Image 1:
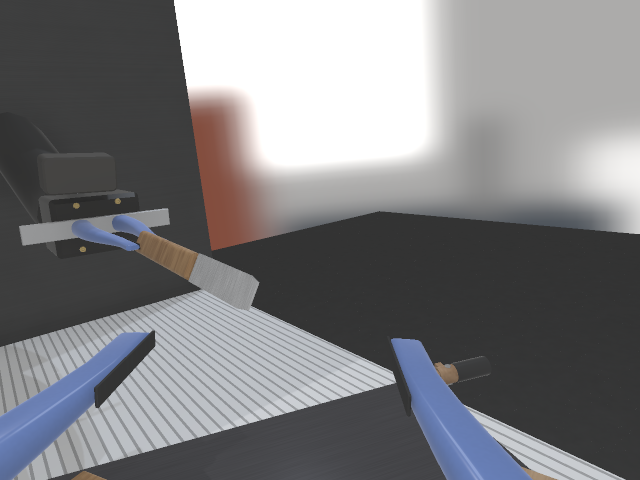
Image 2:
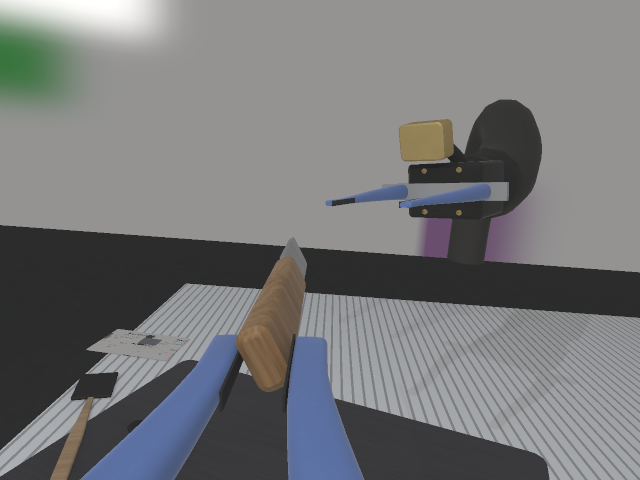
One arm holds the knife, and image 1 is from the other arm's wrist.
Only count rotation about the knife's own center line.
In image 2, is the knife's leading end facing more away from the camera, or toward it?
Away
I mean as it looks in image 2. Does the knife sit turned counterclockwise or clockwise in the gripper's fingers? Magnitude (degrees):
Counterclockwise, 27°
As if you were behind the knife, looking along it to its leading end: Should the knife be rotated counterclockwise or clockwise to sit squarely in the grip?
Clockwise
